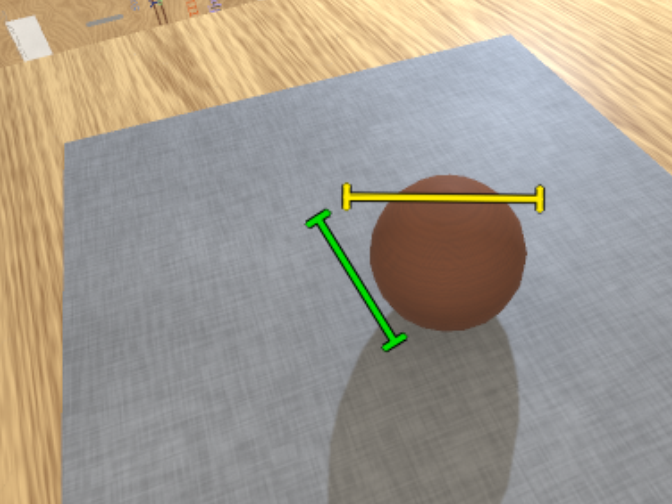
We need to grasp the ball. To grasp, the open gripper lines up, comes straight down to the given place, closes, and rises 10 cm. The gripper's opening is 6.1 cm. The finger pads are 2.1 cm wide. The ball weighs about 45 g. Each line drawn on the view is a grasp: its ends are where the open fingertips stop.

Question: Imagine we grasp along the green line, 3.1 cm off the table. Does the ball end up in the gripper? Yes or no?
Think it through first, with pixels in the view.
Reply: Open fingertips: (318, 218) and (394, 342)
Way in: clear.
The fingers overlap it by 0.7 cm from their tips.
They only catch its edge, so the first finger pushes it aside.
Answer: No
